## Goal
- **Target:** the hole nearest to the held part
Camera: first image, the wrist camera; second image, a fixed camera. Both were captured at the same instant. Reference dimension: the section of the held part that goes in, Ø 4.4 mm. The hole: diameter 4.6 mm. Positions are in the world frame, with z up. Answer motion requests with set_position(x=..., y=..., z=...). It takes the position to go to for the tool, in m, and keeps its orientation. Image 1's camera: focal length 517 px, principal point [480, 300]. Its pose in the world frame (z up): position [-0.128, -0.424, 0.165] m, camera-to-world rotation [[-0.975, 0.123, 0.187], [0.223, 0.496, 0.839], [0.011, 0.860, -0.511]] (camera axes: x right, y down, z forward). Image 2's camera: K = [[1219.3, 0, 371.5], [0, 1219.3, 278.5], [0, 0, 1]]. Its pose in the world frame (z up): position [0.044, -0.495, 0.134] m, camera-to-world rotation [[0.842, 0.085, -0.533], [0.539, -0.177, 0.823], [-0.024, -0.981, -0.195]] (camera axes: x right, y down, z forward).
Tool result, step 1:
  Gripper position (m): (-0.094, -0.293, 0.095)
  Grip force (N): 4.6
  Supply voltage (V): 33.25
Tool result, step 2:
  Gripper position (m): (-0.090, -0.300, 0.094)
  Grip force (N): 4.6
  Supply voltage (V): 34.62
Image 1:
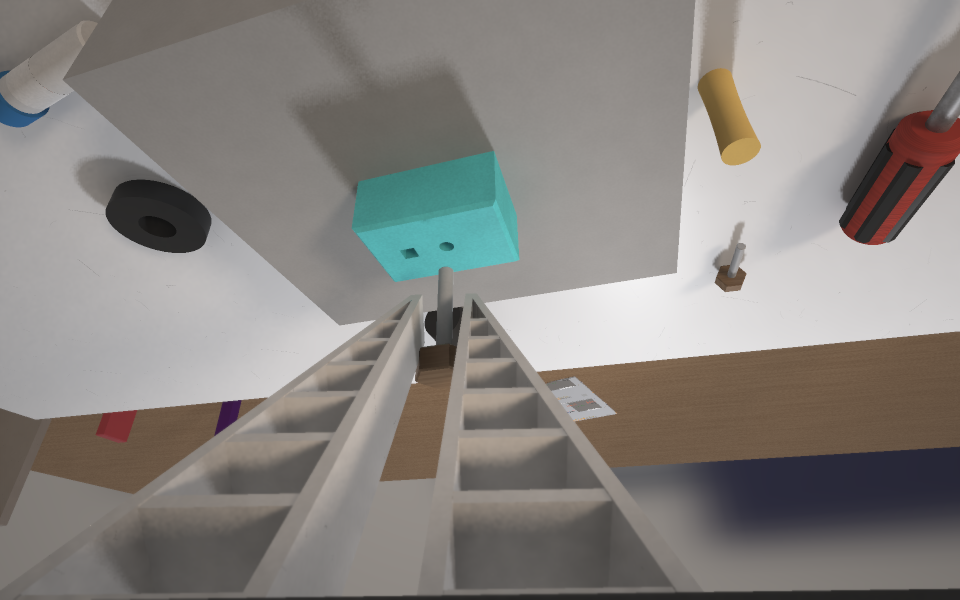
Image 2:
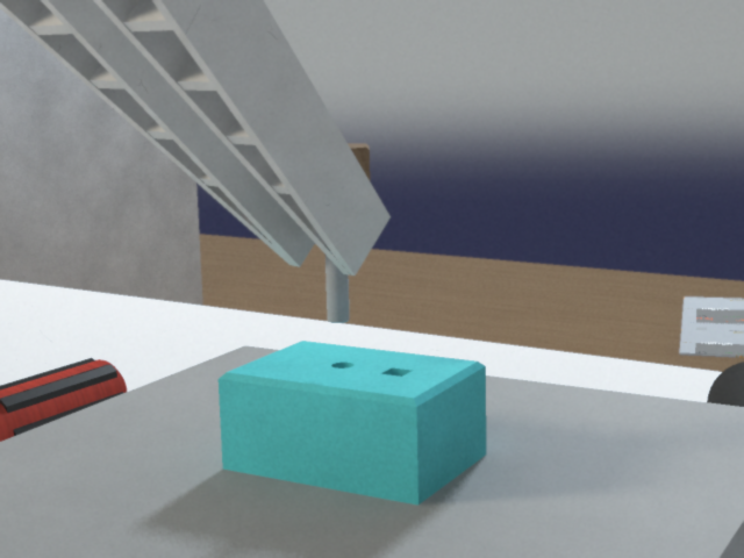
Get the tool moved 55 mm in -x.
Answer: set_position(x=-0.145, y=-0.300, z=0.094)

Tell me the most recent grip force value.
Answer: 4.6 N

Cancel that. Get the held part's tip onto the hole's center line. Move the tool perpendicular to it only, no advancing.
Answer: set_position(x=-0.090, y=-0.299, z=0.094)

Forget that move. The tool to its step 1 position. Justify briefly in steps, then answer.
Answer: Now at (-0.090, -0.300, 0.094)
Move by (-0.004, 0.007, 0.001)
x: -0.090 - 0.004 = -0.094
y: -0.300 + 0.007 = -0.293
z: 0.094 + 0.001 = 0.095
Answer: set_position(x=-0.094, y=-0.293, z=0.095)
